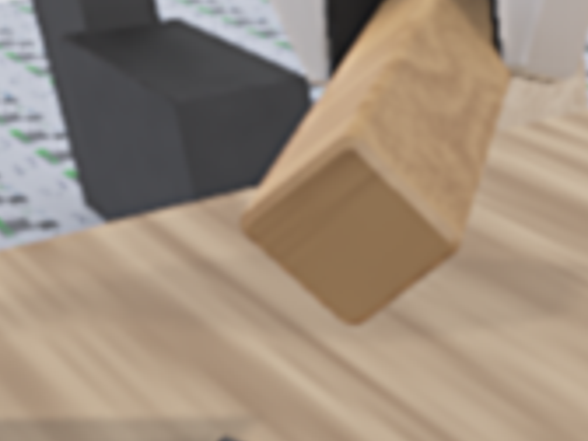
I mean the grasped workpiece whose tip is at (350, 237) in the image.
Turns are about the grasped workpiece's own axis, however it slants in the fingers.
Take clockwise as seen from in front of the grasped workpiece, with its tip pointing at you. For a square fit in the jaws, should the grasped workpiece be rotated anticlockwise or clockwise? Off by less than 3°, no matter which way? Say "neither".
clockwise

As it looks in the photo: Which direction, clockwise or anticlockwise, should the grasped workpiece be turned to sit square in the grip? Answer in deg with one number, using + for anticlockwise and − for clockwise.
-28.0

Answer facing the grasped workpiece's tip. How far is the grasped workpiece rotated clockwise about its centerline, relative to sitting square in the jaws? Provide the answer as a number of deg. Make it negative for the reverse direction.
-28.0
